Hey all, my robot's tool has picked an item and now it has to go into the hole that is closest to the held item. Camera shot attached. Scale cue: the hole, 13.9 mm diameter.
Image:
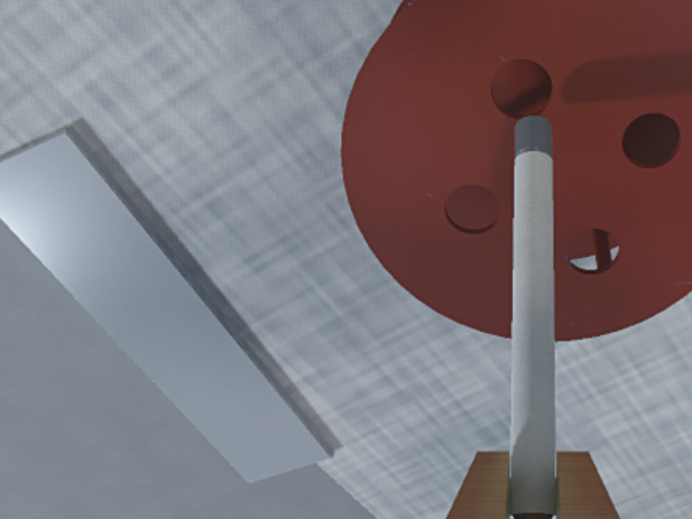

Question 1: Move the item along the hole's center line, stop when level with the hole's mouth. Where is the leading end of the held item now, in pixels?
(533, 109)
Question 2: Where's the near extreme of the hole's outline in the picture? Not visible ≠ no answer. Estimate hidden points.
(521, 58)
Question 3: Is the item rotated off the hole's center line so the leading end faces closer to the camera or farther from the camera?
closer
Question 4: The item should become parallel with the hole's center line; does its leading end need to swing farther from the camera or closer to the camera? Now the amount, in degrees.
farther, 32 degrees
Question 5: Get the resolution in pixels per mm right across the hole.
4.5
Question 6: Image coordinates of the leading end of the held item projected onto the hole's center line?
(521, 102)
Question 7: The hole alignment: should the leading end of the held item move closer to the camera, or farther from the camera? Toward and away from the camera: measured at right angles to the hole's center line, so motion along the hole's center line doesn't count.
closer
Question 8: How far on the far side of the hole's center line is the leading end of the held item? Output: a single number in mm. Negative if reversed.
4.7
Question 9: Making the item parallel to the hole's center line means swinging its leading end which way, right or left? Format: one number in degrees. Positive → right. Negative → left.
-1
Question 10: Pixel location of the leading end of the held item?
(533, 123)
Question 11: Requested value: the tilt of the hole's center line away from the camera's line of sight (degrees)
19 degrees
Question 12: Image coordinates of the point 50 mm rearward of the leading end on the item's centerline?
(533, 341)
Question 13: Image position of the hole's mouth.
(521, 89)
